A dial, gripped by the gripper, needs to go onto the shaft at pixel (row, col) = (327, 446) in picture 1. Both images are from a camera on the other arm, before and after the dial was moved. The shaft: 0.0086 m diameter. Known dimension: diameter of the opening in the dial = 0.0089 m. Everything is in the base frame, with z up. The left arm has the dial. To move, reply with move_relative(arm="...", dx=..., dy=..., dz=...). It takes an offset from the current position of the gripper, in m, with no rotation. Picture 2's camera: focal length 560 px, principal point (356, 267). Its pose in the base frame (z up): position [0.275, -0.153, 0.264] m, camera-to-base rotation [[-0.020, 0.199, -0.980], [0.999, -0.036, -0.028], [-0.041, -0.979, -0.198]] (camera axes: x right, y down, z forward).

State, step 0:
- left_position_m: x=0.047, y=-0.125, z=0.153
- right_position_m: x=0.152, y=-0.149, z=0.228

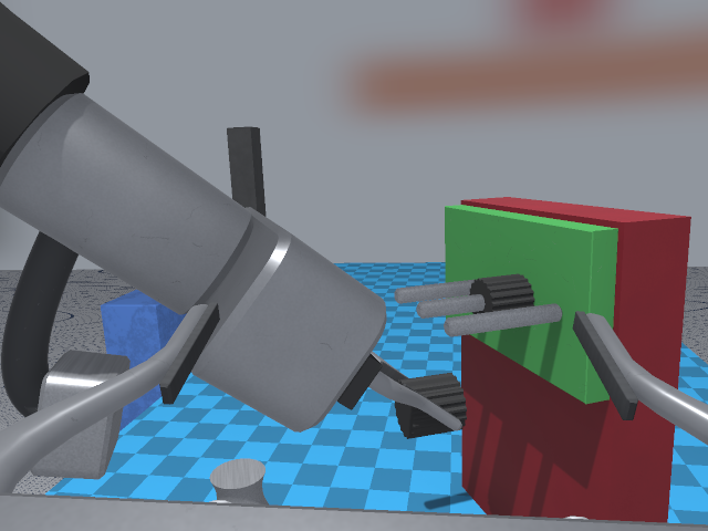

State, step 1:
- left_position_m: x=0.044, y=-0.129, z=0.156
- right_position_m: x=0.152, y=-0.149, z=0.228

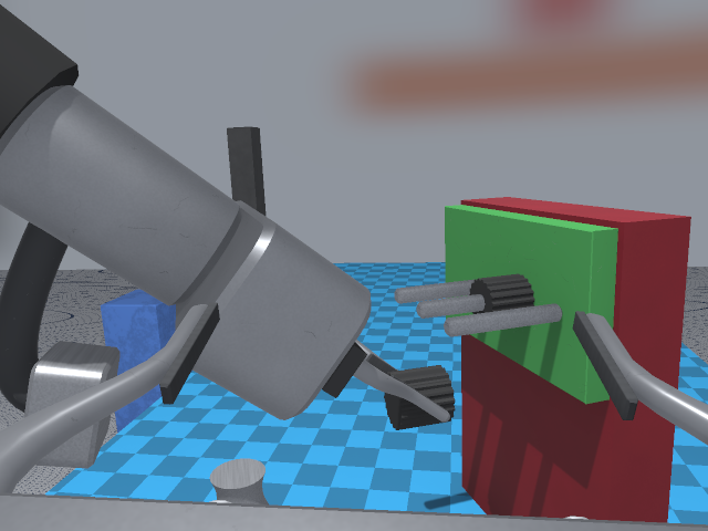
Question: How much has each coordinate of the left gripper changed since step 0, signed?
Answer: x=-0.003, y=-0.004, z=0.003
